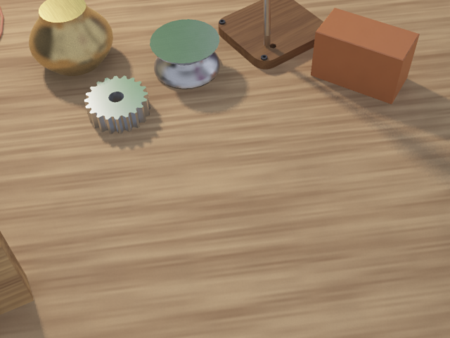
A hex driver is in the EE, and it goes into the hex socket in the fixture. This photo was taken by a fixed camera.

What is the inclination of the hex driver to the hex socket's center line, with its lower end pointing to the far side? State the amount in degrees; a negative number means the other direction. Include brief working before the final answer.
If it were straight, the hex driver would be seen about 52° from end-on
It's seen about 53° from end-on
Its top leans 53 - 52 = 1° to the far side, so its lower end points to the near side
Answer: -1

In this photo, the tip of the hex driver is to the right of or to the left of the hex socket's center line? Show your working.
Lower end at (267, 44), hex socket at (272, 45)
Gap along the axis ≈ 1.1 mm
Pushed straight in, it lands at (267, 45)
Its miss has a component of 5.9 px left
Scale that way ≈ 1.29 px/mm
Offset = 5.9 / 1.29 = 4.6 mm
Answer: Left

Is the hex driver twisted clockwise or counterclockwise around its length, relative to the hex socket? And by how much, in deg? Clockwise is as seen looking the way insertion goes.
Hard to tell from this view: probably between 23° clockwise and 32° counterclockwise. A closer look or another angle would help.
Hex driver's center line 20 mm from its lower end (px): (267, 22)
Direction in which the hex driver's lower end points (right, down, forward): [0.05, 0.65, 0.75]
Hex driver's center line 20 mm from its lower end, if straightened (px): (267, 23)
